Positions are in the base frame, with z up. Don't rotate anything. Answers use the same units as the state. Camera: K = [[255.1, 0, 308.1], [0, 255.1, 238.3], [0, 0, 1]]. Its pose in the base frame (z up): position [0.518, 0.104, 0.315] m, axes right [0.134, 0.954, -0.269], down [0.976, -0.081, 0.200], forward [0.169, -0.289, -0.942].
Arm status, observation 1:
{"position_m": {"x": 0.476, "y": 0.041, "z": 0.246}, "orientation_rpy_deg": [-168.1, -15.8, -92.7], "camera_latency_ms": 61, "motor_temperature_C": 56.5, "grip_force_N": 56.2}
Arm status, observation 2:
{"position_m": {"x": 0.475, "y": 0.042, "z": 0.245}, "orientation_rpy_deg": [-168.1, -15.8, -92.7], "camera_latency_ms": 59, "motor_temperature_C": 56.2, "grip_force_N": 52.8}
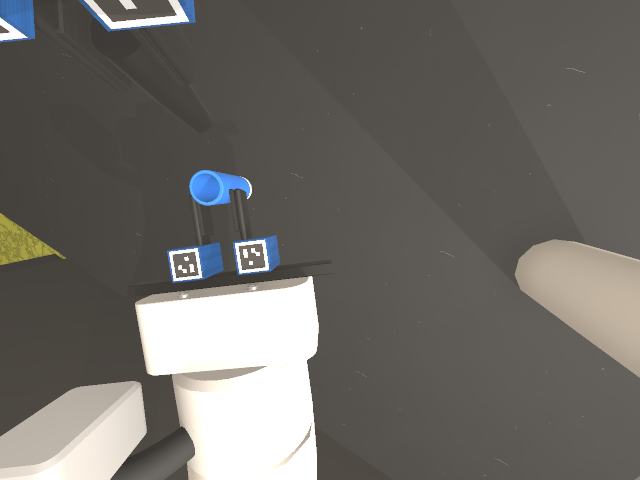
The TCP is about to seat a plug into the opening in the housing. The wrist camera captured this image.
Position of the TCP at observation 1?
{"x": 0.476, "y": 0.041, "z": 0.246}
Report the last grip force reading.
52.8 N
